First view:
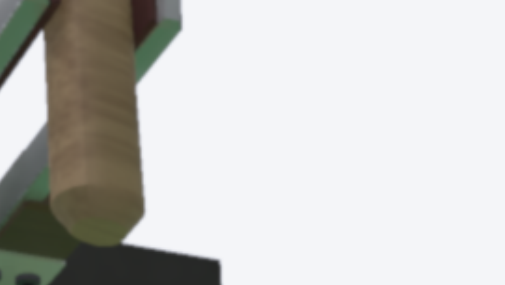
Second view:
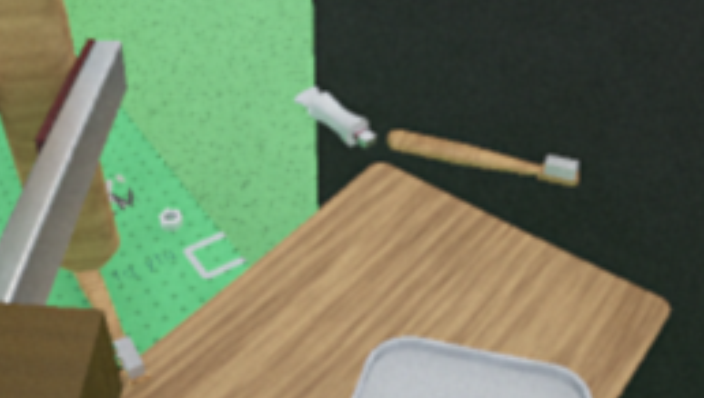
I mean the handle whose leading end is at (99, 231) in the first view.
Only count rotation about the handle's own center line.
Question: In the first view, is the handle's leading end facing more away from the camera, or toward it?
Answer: toward
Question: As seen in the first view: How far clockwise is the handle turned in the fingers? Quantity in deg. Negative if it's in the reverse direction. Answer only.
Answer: +13
